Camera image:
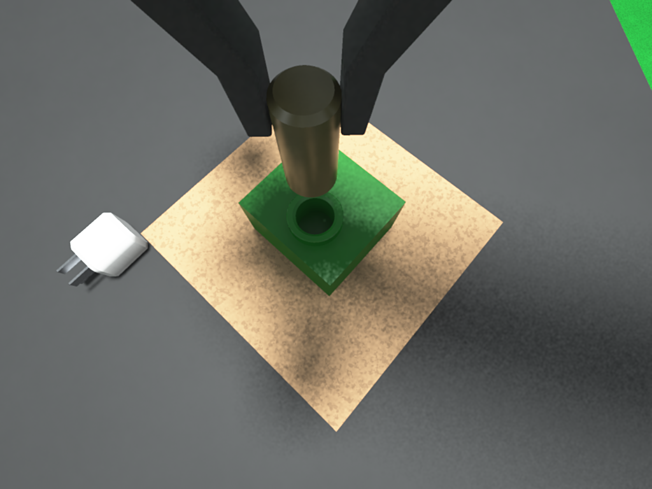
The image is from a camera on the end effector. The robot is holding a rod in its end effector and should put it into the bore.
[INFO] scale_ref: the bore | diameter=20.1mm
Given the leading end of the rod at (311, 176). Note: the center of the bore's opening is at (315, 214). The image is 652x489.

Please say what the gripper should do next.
It's lined up and straight, so guide it straight in.
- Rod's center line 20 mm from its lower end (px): (308, 146)
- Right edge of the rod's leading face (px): (331, 174)
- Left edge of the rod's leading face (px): (291, 178)
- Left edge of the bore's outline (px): (295, 216)
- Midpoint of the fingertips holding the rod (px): (306, 114)
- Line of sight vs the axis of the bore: 22°
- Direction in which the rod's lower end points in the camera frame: [0.00, 0.29, 0.96]
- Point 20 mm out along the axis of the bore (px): (313, 197)
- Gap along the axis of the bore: 39.5 mm
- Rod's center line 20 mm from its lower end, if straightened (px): (309, 146)
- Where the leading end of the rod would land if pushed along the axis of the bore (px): (314, 214)
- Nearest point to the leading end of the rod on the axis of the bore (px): (311, 176)
